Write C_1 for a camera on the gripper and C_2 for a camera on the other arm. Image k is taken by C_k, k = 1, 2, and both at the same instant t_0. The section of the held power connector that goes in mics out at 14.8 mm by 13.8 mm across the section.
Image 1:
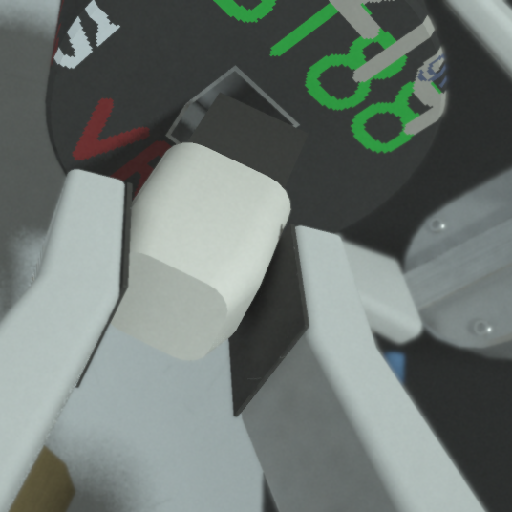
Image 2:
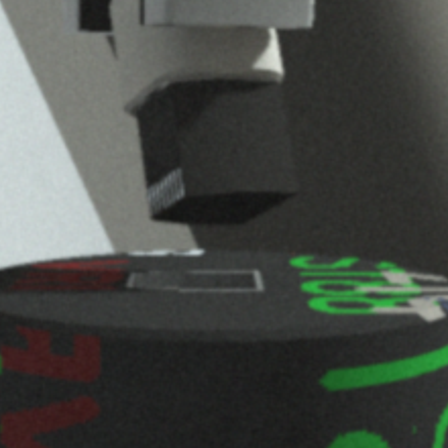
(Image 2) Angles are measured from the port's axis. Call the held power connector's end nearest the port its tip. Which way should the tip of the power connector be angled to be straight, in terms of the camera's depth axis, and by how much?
Away from the camera, 20°
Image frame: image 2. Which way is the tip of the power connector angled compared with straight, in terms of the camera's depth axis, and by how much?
Toward the camera, 20°
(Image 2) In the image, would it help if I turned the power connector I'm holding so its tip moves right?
No
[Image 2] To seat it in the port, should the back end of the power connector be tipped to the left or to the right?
right
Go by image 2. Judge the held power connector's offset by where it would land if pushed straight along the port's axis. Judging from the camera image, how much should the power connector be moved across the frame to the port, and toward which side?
3 mm toward the left
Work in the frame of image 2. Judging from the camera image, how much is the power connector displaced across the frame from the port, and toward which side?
3 mm toward the right
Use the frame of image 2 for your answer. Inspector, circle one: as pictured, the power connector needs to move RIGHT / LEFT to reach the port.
Left
